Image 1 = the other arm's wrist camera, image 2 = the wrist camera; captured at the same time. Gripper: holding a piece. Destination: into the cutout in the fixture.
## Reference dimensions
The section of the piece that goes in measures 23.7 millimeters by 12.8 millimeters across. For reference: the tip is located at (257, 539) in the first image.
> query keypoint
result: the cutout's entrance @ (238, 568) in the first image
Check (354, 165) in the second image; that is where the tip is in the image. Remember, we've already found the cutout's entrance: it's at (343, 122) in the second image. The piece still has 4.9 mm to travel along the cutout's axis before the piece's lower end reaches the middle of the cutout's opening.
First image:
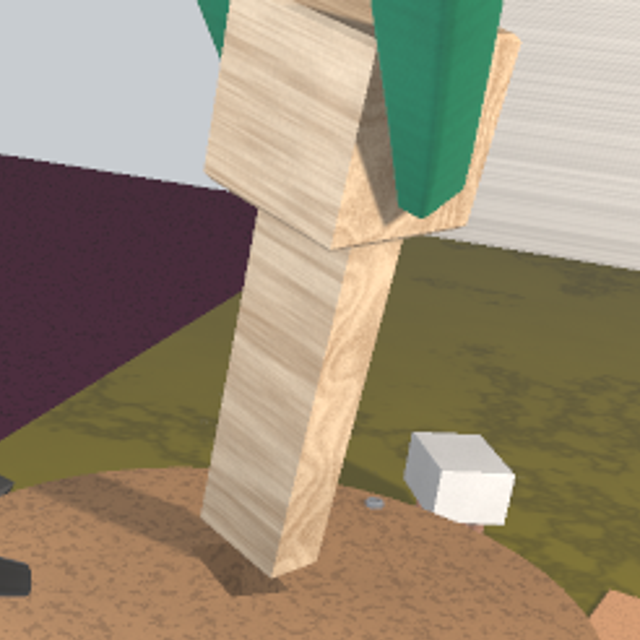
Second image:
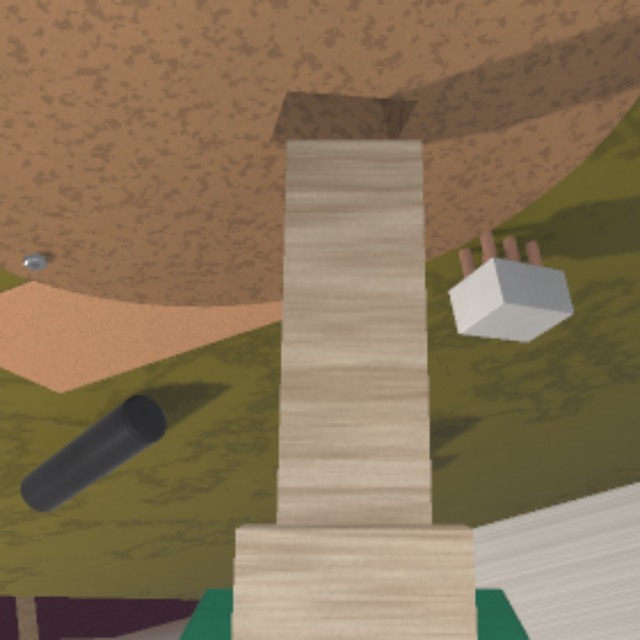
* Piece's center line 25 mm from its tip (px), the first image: (280, 438)
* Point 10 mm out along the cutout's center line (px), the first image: (243, 524)
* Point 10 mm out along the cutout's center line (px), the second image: (353, 171)
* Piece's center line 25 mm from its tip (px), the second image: (354, 285)
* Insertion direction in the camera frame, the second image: [-0.18, -0.96, 0.21]
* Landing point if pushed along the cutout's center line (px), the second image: (349, 141)
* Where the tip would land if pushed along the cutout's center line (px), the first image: (255, 560)
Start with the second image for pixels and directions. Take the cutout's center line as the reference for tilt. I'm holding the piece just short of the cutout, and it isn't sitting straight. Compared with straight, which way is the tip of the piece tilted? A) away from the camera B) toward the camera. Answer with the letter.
A
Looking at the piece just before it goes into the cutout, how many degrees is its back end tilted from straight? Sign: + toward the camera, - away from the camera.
+5.3°
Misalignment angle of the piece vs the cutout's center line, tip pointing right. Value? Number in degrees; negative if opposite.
9.9
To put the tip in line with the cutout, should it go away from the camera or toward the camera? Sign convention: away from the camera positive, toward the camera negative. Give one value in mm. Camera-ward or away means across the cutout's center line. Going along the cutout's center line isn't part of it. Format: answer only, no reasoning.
-5.9
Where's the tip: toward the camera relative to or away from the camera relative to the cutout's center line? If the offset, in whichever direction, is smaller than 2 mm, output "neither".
Away
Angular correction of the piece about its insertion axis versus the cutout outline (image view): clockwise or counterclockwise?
clockwise
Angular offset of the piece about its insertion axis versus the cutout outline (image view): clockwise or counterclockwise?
counterclockwise
